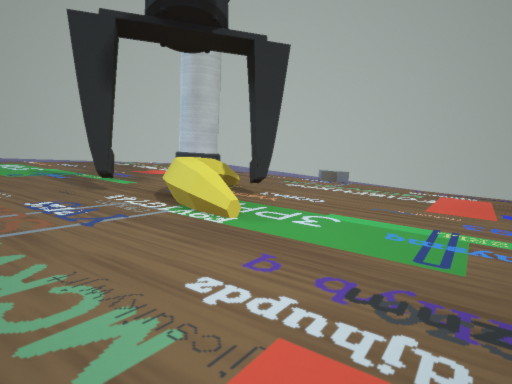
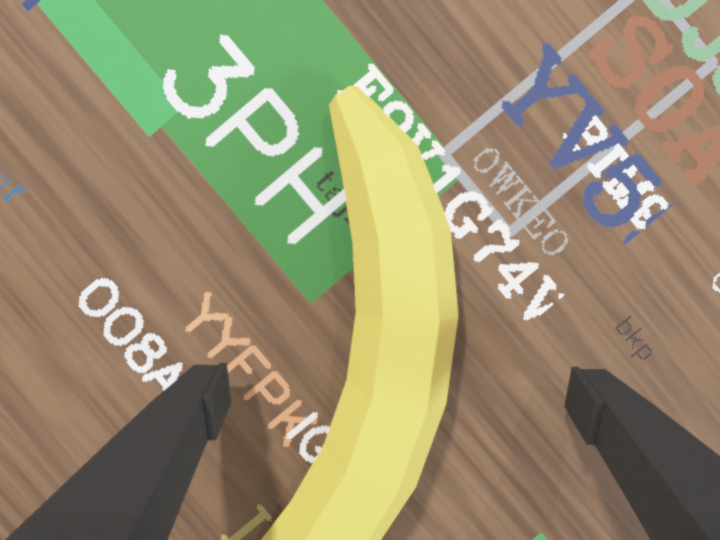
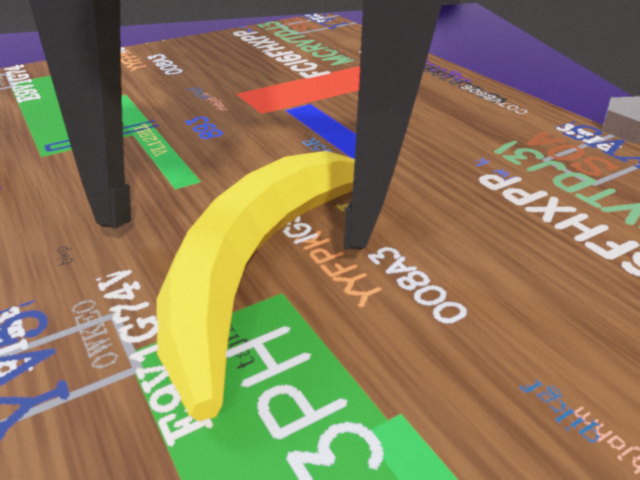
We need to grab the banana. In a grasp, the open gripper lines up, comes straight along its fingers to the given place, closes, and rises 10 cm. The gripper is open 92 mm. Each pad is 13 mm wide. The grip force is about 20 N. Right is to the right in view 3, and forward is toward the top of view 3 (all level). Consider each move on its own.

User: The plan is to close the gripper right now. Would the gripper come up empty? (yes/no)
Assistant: no

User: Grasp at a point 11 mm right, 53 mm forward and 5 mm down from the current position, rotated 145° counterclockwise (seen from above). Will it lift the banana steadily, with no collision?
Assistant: Yes

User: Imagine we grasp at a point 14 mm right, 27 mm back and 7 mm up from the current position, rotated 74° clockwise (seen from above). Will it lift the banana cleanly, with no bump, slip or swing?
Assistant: No.

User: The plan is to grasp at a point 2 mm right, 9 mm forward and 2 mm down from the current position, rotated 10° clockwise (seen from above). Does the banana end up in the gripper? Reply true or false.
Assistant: true

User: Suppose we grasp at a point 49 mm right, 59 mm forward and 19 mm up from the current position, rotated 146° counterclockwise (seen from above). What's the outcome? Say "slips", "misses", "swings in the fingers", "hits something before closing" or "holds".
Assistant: misses

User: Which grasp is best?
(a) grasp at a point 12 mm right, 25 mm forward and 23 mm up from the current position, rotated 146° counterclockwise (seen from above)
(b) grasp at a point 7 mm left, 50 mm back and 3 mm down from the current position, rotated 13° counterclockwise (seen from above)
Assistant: (b)

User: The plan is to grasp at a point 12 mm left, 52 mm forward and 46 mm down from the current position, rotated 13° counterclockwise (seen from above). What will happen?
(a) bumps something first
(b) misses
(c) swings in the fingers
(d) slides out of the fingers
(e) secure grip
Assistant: a
